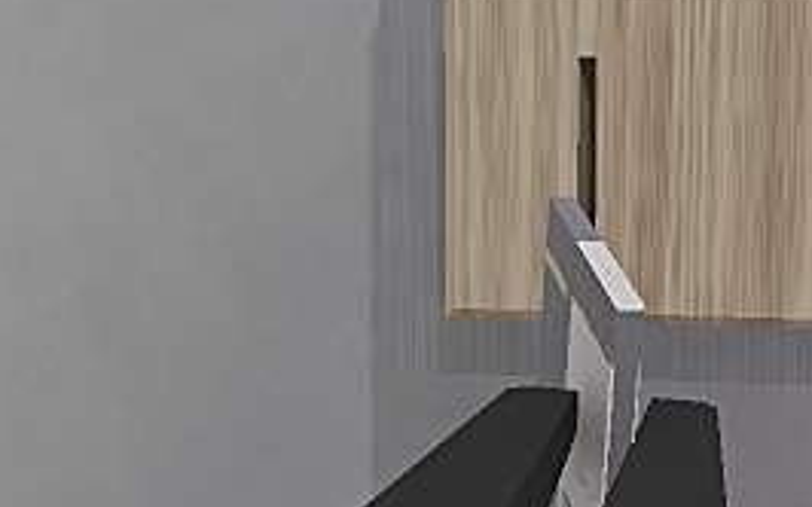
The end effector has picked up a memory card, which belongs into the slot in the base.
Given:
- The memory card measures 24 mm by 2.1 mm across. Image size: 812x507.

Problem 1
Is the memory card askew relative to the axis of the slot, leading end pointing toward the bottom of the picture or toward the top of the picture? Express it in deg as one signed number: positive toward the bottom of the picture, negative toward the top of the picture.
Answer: -1
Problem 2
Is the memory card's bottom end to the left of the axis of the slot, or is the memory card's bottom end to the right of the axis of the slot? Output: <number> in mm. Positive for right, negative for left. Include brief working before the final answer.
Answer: Leading end at (551, 326), slot at (587, 147)
Gap along the axis ≈ 70.5 mm
Pushed straight in, it lands at (672, 151)
Its miss has a component of 85.3 px right
Scale that way ≈ 7.55 px/mm
Offset = 85.3 / 7.55 = 11.3 mm
Answer: +11.3
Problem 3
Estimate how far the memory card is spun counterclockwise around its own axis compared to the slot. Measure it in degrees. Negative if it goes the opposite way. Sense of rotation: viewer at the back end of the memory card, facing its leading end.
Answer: -4
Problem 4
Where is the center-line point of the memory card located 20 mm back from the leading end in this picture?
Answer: (590, 408)
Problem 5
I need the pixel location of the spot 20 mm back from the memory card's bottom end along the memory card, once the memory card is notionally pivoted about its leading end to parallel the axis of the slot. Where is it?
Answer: (493, 411)
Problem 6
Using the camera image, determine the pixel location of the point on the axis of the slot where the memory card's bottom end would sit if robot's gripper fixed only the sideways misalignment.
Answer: (426, 320)
